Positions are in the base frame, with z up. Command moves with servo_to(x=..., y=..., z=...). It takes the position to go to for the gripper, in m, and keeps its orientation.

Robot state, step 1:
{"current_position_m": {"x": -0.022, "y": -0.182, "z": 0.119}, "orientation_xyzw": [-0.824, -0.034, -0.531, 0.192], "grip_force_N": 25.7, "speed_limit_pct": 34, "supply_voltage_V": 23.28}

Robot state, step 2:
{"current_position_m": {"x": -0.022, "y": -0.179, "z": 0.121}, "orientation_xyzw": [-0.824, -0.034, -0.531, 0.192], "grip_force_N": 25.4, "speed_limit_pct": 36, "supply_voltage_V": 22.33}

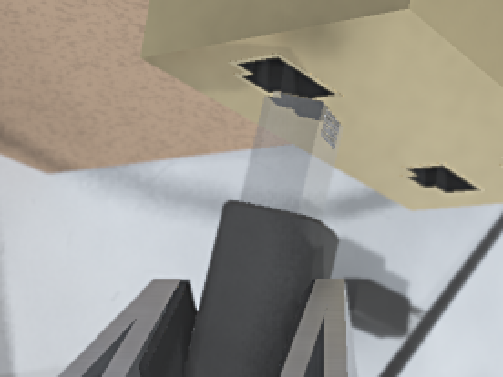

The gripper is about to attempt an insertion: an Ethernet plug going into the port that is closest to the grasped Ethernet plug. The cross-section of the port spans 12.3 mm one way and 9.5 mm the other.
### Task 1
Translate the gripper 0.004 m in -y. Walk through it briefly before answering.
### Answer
Now at {"x": -0.022, "y": -0.179, "z": 0.121}
Move by {"x": 0.000, "y": -0.004, "z": 0.000}
x: -0.022 + 0.000 = -0.022
y: -0.179 - 0.004 = -0.183
z: 0.121 + 0.000 = 0.121
So: servo_to(x=-0.022, y=-0.183, z=0.121)
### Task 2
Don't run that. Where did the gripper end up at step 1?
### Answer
{"x": -0.022, "y": -0.182, "z": 0.119}
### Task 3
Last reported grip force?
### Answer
25.4 N
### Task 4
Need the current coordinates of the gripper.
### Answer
{"x": -0.022, "y": -0.179, "z": 0.121}
